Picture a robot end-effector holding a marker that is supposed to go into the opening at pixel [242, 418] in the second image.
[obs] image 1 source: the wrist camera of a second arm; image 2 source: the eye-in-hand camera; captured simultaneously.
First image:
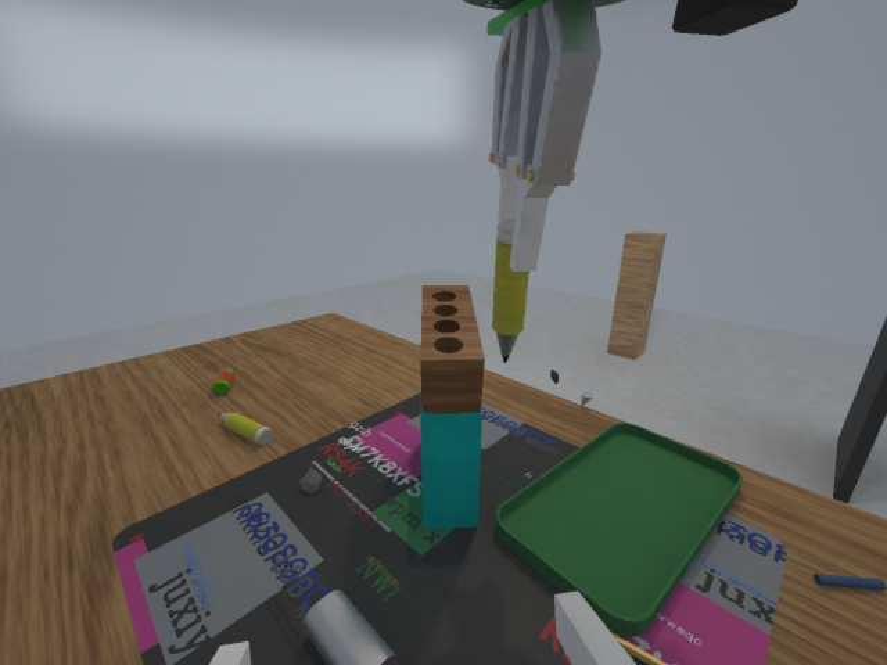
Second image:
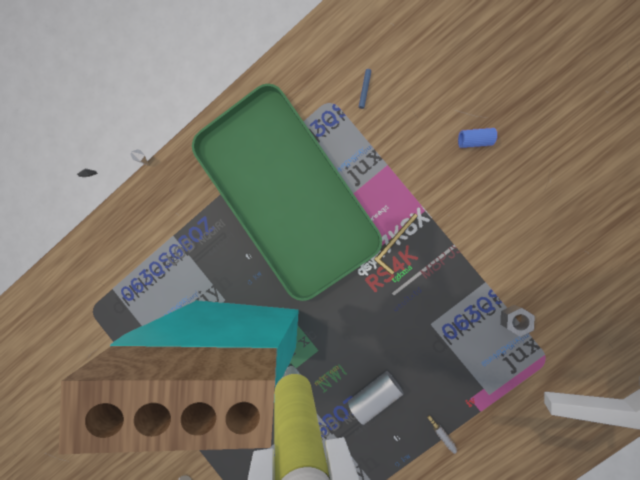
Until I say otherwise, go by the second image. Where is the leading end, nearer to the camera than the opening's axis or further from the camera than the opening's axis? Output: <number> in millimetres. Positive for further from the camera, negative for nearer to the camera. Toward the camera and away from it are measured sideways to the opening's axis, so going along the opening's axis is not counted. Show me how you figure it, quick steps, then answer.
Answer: The second image: leading end at (290, 364), opening at (242, 418)
The first image: leading end at (505, 362), opening at (448, 344)
Let g be the gap along the axis, d the offset away from the second image's camera, and s the offset to the right in the second image
s ≈ 25.2 mm
In the second image it looks -29.2 mm out along the axis: 0.57 g + 0.82 d - 0.09 s = -29.2
In the first image it looks -10.2 mm out along the axis: 0.84 g - 0.01 d - 0.54 s = -10.2
Solving: g = 3.6 mm, d = -35.4 mm
Answer: -35.4
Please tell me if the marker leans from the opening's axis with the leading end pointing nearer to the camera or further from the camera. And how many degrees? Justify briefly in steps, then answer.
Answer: Leading end at (290, 364)
50 mm back along its center line: (296, 425)
If it were straight, that would be at (293, 421)
The difference has a component of 4.3 px further from the camera
At about 2.31 px/mm, that's 4.3 / 2.31 = 1.9 mm
Its rear end leans asin(1.9 / 50) = 2° that way, so its leading end points nearer to the camera
Answer: 2° nearer
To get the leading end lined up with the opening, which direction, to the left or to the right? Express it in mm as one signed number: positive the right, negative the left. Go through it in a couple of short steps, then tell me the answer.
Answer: Leading end at (290, 364), opening at (242, 418)
Gap along the axis ≈ 3.6 mm
Pushed straight in, it lands at (290, 361)
Its miss has a component of 42.1 px to the right
Scale that way ≈ 1.67 px/mm
Offset = 42.1 / 1.67 = 25.2 mm
Answer: -25.2
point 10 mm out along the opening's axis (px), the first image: (448, 332)
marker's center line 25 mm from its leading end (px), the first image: (507, 328)
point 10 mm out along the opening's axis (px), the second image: (240, 429)
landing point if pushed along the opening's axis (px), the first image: (504, 366)
